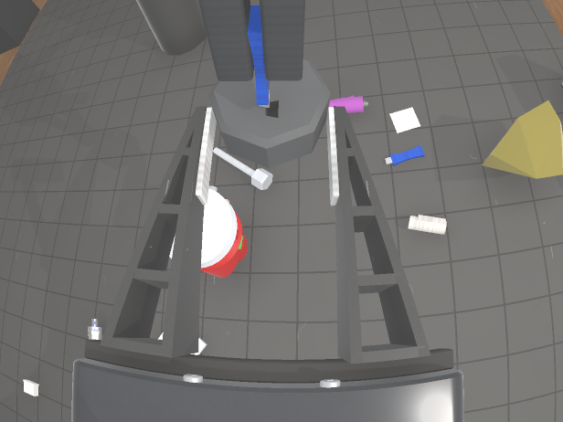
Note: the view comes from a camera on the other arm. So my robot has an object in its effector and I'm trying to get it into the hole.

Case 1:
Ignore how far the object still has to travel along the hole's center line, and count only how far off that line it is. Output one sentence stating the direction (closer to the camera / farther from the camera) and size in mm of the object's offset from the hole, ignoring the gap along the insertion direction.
The object is 2.4 mm farther from the camera.
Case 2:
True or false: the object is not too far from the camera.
False
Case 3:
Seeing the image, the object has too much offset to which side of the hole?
The left
